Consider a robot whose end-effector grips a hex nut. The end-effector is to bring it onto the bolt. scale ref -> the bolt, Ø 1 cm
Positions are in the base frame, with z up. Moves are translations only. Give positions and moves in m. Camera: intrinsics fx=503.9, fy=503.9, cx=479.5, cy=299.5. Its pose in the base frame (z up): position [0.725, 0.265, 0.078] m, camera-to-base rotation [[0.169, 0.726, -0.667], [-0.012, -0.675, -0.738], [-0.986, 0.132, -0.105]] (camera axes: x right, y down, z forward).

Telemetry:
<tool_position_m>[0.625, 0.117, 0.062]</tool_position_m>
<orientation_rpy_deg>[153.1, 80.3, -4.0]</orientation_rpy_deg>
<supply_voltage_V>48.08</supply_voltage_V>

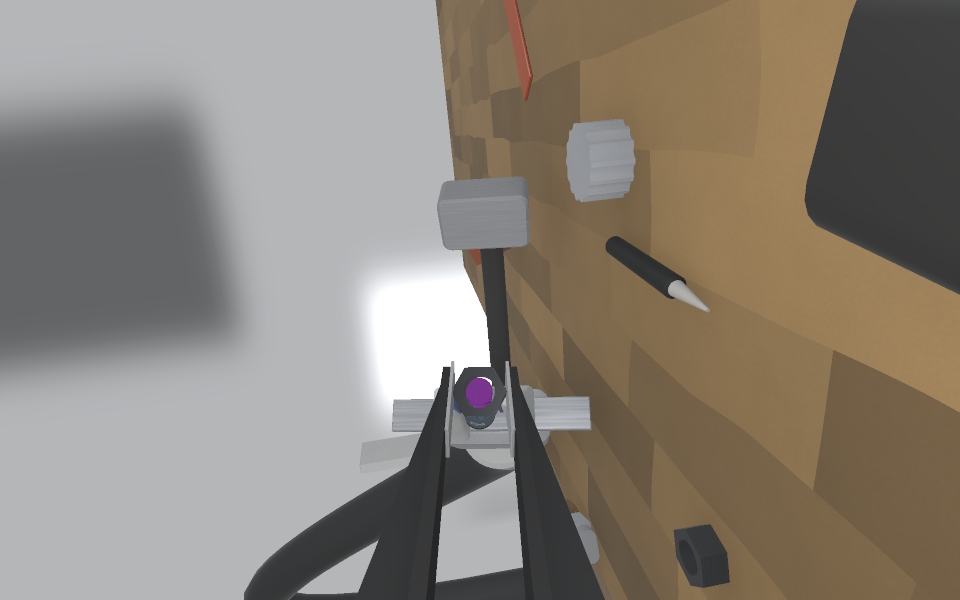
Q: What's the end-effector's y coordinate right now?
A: 0.117
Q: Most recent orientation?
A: [153.1, 80.3, -4.0]
